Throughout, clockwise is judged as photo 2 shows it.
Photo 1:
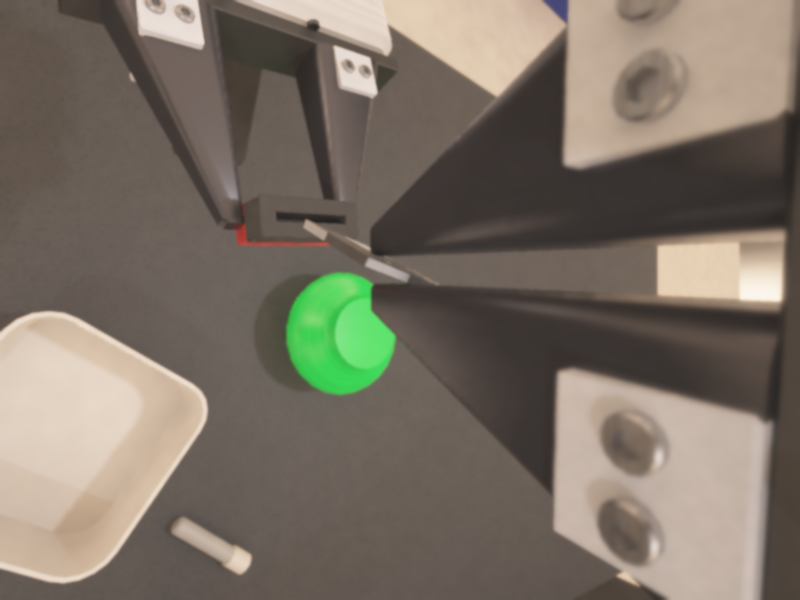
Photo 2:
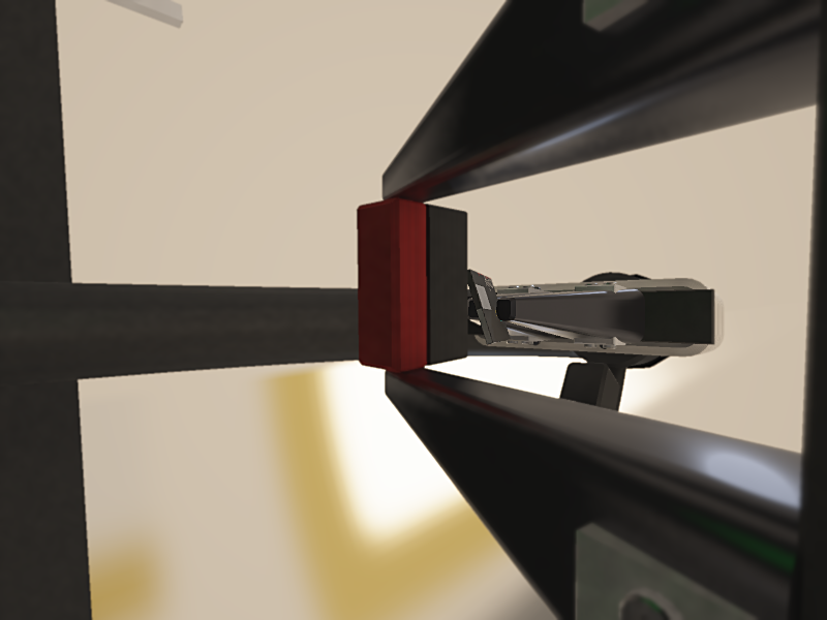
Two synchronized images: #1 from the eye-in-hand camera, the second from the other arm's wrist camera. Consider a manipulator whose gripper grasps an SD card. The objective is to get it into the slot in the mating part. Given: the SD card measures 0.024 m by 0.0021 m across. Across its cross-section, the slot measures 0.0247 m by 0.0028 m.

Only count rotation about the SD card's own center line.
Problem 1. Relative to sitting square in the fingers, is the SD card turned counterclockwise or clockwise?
counterclockwise
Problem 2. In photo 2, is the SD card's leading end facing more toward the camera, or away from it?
toward
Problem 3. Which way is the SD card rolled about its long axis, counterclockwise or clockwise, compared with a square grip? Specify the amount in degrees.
counterclockwise, 18°
